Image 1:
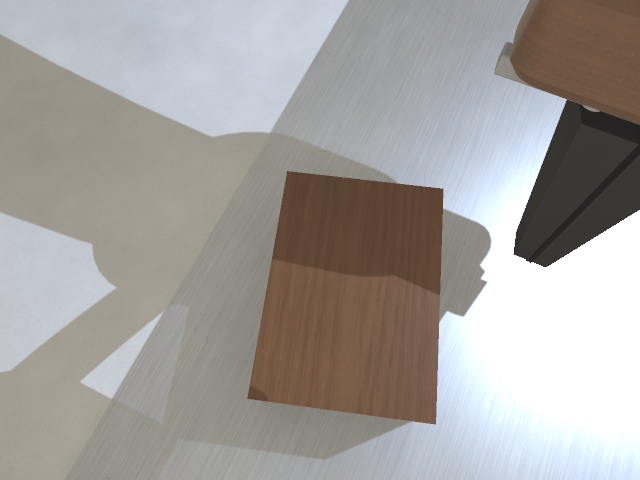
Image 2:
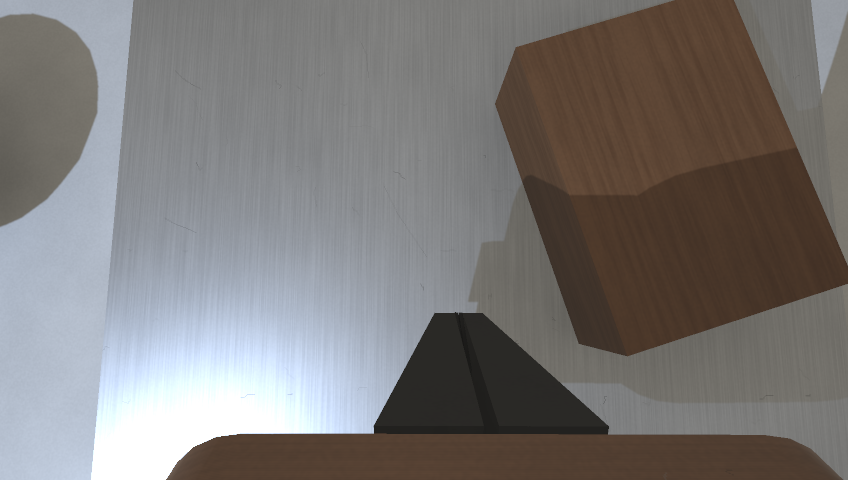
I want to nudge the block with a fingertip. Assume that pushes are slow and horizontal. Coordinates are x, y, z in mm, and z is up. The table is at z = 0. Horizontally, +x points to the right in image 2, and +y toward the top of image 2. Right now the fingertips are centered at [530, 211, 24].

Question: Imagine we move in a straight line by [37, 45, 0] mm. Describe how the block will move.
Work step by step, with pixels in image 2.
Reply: The push goes from [457, 335] to [584, 176].
In image 2, it goes mostly up.
The center of mass is at [646, 179]. Projected to the push's height, it's at [656, 173].
The push's line passes left of the center of mass.
Pushing up, left of the center of mass, turns it clockwise.
Answer: It slides, and turns clockwise by about 15° (seen from above).

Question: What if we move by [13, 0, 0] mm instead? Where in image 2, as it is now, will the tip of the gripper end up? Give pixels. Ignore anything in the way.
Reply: [504, 335]

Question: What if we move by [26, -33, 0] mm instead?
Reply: [555, 459]
